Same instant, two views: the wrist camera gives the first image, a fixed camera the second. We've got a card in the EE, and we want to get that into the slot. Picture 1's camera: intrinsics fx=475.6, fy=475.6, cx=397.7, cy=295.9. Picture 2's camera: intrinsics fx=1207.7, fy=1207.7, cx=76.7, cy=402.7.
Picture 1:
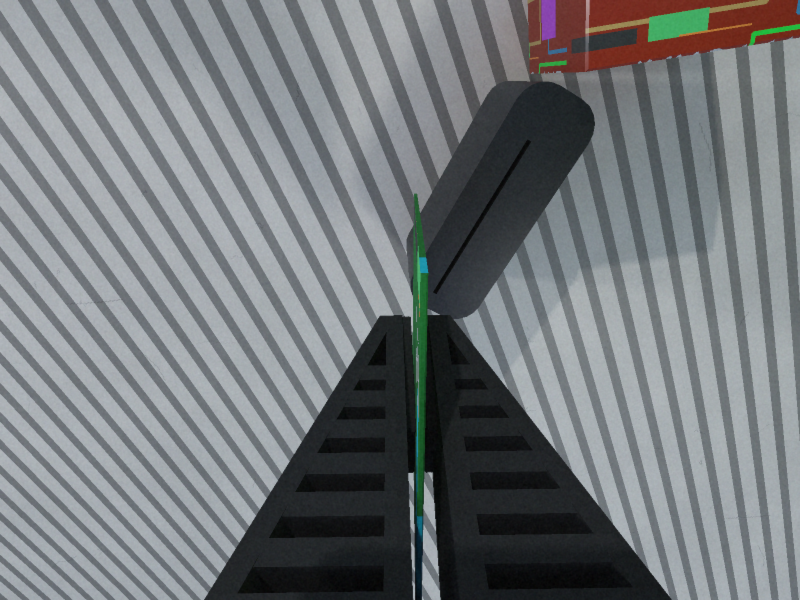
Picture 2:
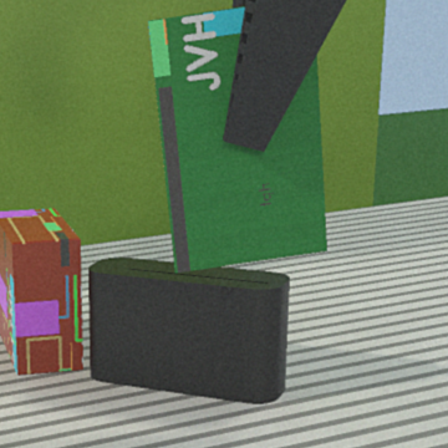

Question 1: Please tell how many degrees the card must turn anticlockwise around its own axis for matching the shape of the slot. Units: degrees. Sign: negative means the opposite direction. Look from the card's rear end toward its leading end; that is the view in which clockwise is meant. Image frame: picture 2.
-28.3
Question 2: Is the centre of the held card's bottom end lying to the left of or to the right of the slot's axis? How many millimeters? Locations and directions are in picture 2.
19.5 mm right
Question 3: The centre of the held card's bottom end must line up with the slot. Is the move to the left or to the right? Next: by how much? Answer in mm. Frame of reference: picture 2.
19.5 mm left
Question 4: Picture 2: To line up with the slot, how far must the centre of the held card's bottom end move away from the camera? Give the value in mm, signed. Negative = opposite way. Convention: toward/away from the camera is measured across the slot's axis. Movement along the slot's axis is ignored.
17.1
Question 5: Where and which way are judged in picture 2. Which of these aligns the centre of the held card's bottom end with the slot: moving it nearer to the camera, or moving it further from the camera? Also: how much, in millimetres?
17.1 mm further
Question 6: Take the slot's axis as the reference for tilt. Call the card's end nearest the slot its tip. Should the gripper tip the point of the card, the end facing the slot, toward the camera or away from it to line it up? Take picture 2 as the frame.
Toward the camera
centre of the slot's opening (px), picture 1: (478, 221)
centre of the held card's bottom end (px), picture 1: (414, 284)
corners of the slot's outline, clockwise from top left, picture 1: (525, 142), (529, 144), (437, 291), (434, 290)
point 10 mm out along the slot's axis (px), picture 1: (484, 231)
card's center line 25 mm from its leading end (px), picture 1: (415, 312)
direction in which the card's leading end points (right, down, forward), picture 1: [0.02, -0.31, 0.95]
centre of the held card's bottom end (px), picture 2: (251, 262)
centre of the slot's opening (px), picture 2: (196, 275)
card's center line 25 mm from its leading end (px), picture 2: (245, 192)
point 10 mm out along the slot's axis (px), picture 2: (196, 249)
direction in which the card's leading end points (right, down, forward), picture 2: [0.13, 0.91, 0.40]
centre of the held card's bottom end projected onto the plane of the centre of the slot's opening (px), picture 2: (250, 289)
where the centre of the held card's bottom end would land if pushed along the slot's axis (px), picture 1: (413, 272)
